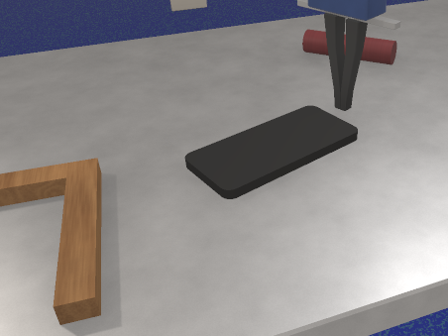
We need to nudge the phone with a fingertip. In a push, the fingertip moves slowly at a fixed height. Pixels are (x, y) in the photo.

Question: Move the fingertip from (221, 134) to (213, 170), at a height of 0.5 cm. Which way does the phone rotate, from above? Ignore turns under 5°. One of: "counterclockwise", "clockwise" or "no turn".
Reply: counterclockwise
